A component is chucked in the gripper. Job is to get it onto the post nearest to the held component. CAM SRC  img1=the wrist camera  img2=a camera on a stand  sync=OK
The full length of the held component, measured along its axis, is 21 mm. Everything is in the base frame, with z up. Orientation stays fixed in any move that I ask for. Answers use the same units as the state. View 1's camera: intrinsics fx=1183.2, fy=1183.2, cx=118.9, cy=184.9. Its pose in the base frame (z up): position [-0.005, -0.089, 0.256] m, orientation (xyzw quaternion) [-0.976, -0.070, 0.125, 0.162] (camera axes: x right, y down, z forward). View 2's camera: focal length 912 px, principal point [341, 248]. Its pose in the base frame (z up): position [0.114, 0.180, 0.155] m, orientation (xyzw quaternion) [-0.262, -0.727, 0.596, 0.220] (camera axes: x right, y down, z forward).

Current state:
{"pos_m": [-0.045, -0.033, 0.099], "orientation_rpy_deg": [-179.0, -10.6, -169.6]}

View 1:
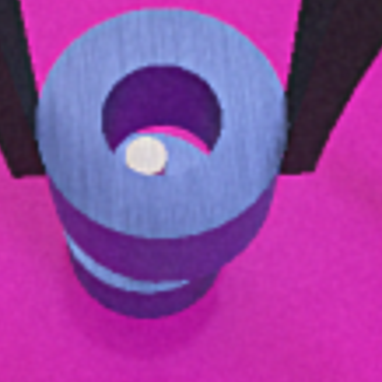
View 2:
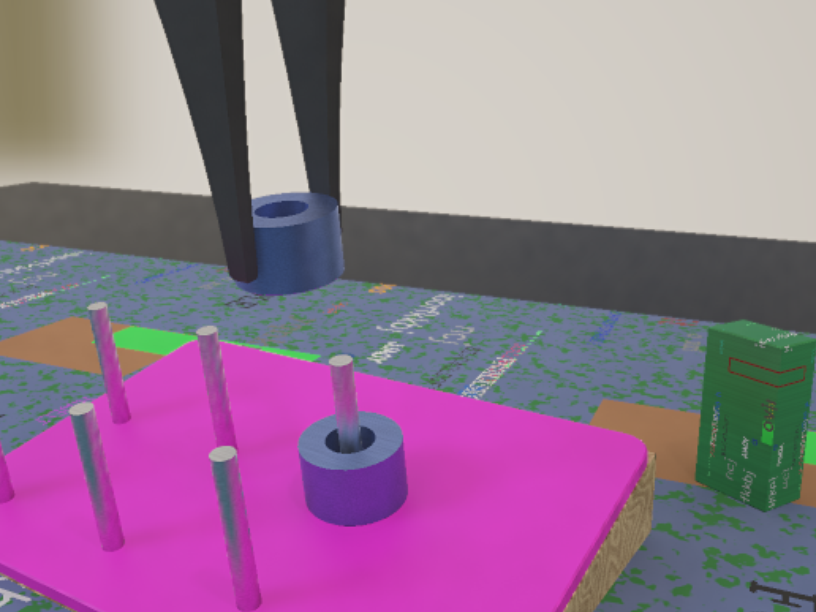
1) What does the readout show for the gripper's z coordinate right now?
0.099
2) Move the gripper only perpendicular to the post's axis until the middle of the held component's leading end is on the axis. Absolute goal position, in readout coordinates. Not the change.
[-0.050, -0.019, 0.099]
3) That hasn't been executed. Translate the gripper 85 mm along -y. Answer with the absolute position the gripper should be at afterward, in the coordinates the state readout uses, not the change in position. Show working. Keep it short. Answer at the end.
Now at [-0.045, -0.033, 0.099]
Move by [0.000, -0.085, 0.000]
x: -0.045 + 0.000 = -0.045
y: -0.033 - 0.085 = -0.118
z: 0.099 + 0.000 = 0.099
Final answer: [-0.045, -0.118, 0.099]
